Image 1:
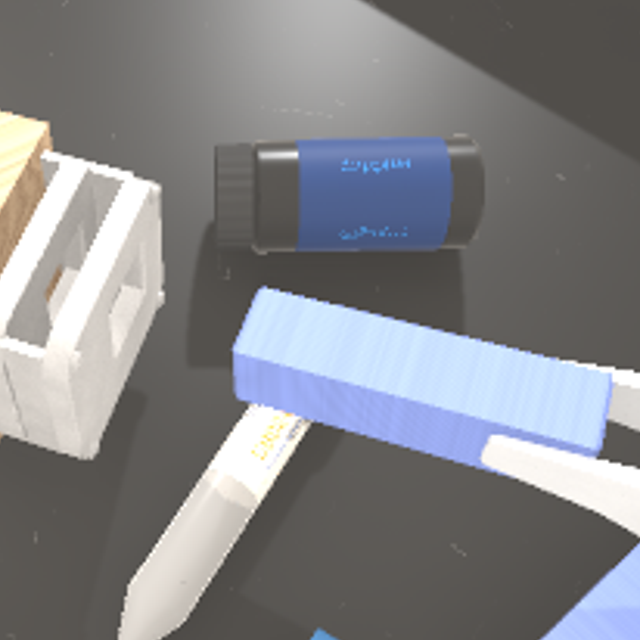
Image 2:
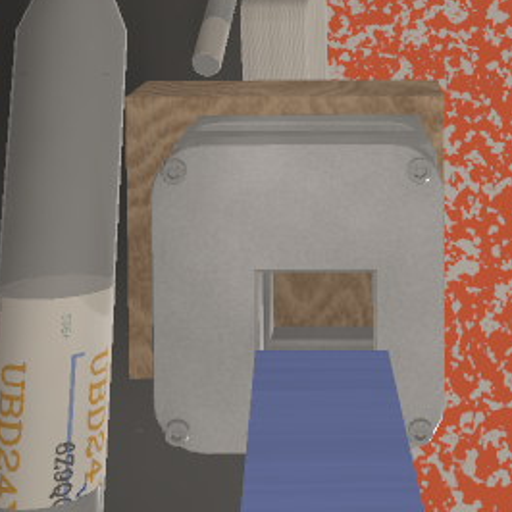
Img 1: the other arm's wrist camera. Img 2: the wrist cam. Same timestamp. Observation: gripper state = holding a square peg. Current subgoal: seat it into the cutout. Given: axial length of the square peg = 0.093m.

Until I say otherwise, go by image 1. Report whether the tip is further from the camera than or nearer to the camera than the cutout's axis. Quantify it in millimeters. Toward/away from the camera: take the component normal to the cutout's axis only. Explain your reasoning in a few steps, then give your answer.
Image 1: tip at (246, 342), cutout at (128, 300)
Image 2: tip at (318, 412), cutout at (315, 330)
Let g be the gap along the axis, d the offset away from image 1's camera, and s the offset downward in image 1
s ≈ 2.1 mm
In image 1 it looks 35.0 mm out along the axis: 0.97 g + 0.24 d = 35.0
In image 2 it looks 2.5 mm across the axis (right is positive): -0.78 d - 0.63 s = 2.5
Solving: g = 37.3 mm, d = -4.9 mm
Answer: 4.9 mm nearer
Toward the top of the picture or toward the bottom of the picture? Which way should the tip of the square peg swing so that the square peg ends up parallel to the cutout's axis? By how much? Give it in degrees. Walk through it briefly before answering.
Tip at (246, 342)
50 mm back along its center line: (424, 390)
If it were straight, that would be at (422, 395)
The difference has a component of 5.3 px toward the top of the picture
At about 3.73 px/mm, that's 5.3 / 3.73 = 1.4 mm
Its tail end leans asin(1.4 / 50) = 2° that way, so its tip points toward the bottom of the picture
Answer: 2° up
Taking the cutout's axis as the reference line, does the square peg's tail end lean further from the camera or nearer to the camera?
nearer
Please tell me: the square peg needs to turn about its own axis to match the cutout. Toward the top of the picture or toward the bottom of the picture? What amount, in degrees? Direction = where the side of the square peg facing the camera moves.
3° down
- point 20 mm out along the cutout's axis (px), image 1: (193, 319)
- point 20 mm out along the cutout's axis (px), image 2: (308, 381)
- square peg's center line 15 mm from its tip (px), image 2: (321, 466)
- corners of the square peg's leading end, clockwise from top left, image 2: (262, 353), (380, 353), (374, 470), (256, 472)
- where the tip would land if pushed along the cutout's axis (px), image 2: (330, 311)
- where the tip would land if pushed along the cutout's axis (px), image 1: (122, 306)
